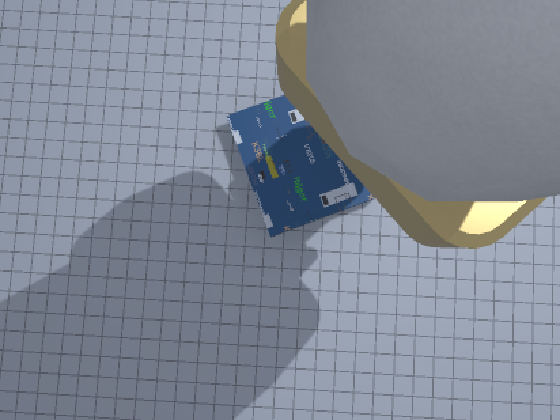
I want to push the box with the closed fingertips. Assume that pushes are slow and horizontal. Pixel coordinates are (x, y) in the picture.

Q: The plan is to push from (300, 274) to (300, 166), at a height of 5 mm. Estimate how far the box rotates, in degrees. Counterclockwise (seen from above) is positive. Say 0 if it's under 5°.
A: 0

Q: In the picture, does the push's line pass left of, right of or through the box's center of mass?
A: Through it

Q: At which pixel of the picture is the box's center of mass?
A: (301, 158)
